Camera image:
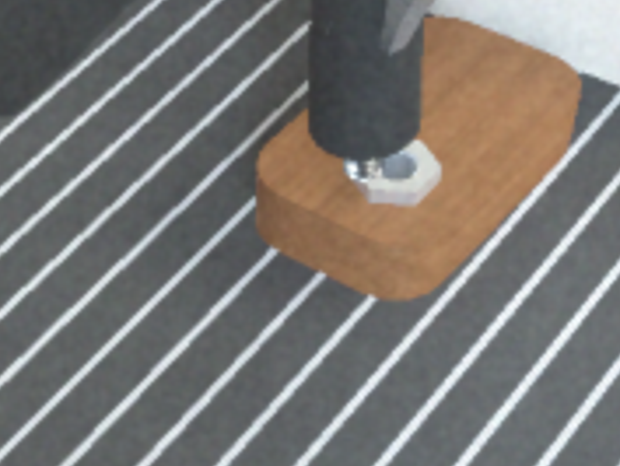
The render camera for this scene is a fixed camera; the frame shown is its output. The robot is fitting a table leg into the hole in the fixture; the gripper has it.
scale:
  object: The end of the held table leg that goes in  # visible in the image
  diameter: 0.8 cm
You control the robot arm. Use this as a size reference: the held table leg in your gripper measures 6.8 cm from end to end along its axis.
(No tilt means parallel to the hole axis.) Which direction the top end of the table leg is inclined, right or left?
It is inclined to the left.
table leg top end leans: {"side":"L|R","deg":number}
{"side":"L","deg":3}
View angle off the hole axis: 50°
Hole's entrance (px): (395, 164)
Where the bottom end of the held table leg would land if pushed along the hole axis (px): (357, 231)
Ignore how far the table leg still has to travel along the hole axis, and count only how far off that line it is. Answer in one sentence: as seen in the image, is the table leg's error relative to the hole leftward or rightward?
Its error is leftward.
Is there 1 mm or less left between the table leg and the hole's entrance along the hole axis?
No
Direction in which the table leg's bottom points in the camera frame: [0.15, 0.60, 0.79]
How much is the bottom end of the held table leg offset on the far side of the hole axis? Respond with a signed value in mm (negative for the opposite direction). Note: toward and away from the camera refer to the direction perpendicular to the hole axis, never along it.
-21.6
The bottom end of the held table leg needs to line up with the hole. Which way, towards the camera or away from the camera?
Away
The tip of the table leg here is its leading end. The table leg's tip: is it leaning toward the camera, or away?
away
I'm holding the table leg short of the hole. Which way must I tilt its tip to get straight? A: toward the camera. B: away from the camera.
A
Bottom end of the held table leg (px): (363, 167)
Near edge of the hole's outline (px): (394, 178)
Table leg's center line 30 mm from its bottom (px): (365, 46)
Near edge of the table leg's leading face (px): (361, 181)
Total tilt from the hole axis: 4°
